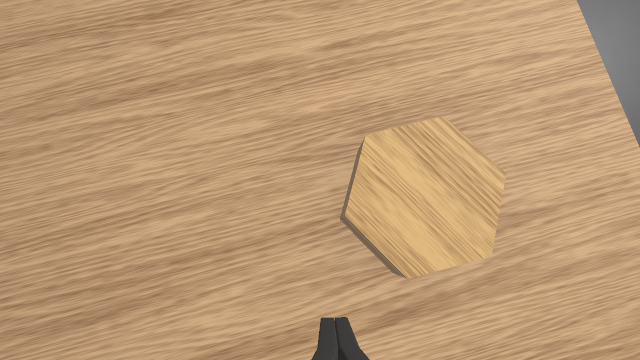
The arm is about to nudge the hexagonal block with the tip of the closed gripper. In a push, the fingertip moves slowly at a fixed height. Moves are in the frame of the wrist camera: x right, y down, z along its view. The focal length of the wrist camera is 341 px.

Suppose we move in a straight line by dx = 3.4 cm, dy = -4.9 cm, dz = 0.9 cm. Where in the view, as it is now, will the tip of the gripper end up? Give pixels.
[401, 232]

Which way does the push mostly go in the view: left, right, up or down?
up

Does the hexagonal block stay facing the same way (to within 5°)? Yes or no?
Yes

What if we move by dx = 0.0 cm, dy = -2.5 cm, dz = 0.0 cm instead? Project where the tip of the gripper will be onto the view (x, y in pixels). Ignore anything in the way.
[334, 284]

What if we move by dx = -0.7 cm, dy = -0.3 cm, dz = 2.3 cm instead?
[319, 312]
